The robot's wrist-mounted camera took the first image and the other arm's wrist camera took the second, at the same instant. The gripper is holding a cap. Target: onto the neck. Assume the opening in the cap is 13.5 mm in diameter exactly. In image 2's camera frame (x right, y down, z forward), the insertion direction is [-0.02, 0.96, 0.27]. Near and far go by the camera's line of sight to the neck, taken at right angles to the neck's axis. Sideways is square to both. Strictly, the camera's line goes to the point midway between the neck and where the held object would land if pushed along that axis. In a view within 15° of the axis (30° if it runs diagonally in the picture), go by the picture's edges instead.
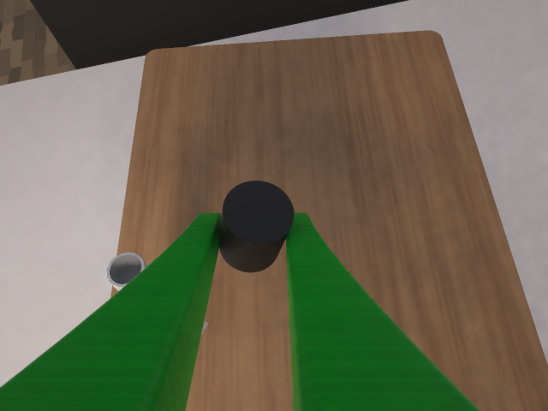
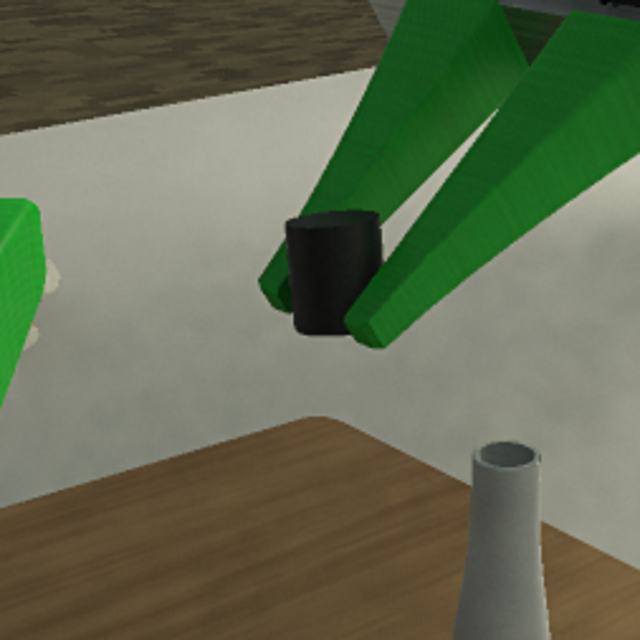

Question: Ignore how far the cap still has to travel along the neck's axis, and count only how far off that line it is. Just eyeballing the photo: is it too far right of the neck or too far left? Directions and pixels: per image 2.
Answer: It's too far left.

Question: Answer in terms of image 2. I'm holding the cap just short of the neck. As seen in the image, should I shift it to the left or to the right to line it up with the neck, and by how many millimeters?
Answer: To the right, 31.1 mm

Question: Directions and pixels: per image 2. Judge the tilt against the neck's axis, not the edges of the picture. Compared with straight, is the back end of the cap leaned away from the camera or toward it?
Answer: Away from the camera

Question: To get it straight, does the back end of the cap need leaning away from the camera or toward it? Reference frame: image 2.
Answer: Toward the camera

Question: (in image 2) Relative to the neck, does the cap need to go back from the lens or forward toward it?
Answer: Forward toward the lens, 27.3 mm.

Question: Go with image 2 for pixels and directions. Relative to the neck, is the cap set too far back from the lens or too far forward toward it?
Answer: Too far back from the lens, 27.3 mm.

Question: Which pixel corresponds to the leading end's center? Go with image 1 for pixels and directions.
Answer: (249, 243)

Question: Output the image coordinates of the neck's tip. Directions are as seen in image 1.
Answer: (125, 269)

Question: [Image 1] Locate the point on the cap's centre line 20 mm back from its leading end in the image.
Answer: (258, 212)

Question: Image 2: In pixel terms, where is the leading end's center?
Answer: (342, 325)

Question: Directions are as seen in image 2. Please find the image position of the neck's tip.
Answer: (506, 454)

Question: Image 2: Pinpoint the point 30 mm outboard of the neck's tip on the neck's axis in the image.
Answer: (511, 297)

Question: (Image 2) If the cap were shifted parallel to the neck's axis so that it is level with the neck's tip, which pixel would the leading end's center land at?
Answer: (342, 390)

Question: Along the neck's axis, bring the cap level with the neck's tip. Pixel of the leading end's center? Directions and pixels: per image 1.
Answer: (251, 261)
